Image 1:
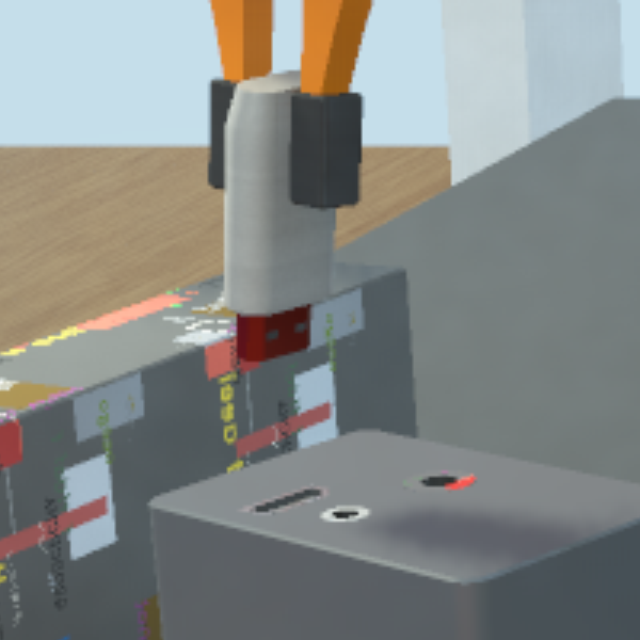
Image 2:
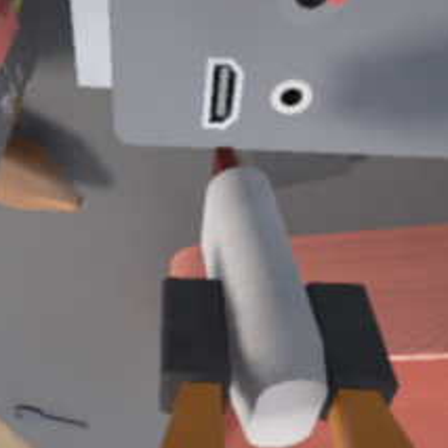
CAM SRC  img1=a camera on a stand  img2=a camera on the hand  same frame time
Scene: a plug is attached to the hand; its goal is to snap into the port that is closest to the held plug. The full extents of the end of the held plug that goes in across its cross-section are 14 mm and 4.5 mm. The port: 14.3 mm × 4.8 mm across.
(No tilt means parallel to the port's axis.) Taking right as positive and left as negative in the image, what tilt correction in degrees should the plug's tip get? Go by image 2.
9°
